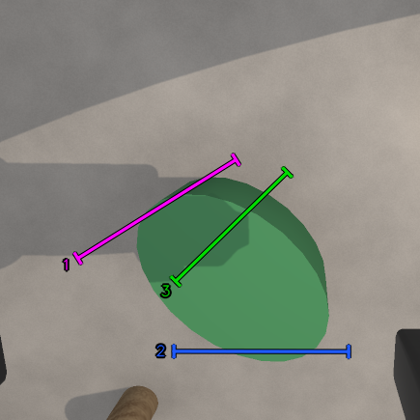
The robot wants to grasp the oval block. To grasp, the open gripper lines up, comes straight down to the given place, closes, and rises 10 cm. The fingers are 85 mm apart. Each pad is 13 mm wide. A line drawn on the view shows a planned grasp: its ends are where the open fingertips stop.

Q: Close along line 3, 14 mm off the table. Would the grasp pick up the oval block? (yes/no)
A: yes
